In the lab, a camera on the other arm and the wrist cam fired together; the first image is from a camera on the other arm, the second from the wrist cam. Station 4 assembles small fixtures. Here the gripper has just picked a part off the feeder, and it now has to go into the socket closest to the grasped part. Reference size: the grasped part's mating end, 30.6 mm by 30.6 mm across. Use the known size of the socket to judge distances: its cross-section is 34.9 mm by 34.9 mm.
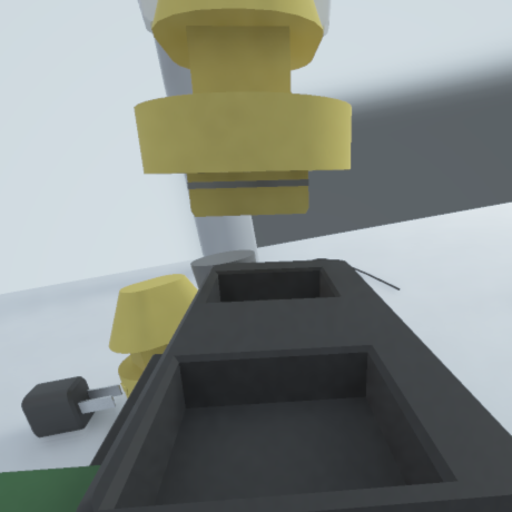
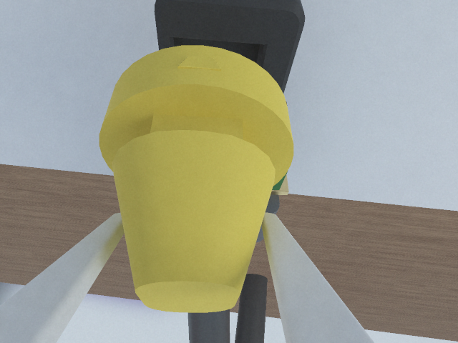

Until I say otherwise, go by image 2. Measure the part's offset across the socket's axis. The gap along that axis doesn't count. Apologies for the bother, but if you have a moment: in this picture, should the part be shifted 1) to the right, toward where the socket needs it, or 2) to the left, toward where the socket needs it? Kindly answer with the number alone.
1
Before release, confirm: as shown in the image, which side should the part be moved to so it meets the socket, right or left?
Right
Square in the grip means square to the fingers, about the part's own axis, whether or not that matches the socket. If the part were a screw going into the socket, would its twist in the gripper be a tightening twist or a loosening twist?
It would be a tightening twist of 4 degrees.
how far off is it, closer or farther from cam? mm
closer, 6 mm
